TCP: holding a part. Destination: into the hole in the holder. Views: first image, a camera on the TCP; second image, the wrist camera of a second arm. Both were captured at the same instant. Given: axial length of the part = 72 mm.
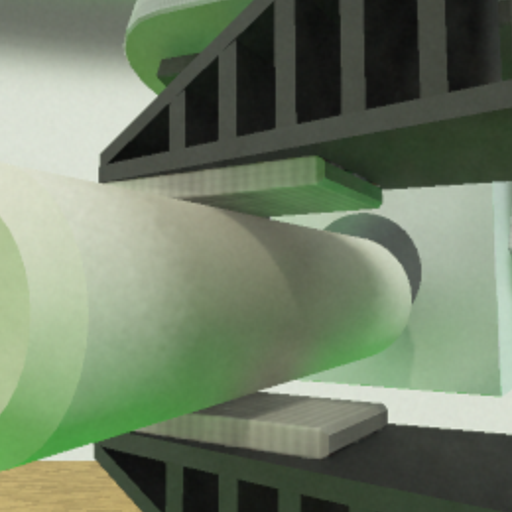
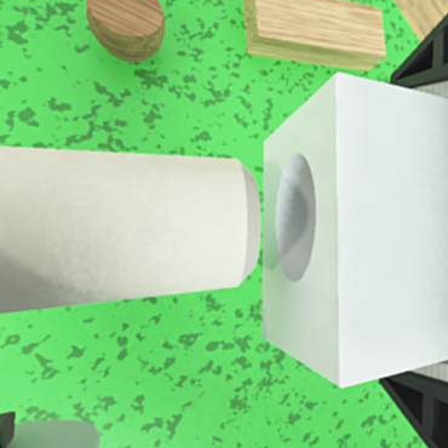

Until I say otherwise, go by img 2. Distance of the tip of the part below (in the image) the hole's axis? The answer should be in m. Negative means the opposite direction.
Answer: 0.0007

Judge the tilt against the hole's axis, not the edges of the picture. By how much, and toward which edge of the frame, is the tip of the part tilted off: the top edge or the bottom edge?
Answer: 1.9° toward the top edge

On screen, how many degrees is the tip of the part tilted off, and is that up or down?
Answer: 1.9°, up

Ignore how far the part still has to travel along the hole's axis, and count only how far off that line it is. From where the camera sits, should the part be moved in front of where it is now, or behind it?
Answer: in front

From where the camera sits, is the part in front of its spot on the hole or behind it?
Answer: behind

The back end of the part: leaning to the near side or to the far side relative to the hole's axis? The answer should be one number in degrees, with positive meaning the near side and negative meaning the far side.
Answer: -1.3
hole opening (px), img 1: [360, 271]
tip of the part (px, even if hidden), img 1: [352, 297]
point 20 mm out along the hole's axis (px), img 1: [309, 264]
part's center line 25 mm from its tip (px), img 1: [285, 300]
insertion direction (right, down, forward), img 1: [0.57, 0.09, 0.82]
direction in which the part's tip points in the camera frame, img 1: [0.54, 0.07, 0.84]
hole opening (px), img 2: [293, 217]
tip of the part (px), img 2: [250, 221]
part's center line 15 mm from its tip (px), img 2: [116, 225]
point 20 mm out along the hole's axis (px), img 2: [112, 215]
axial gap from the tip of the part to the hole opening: 0.0048 m
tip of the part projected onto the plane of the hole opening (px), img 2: [284, 221]
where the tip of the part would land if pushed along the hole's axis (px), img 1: [363, 297]
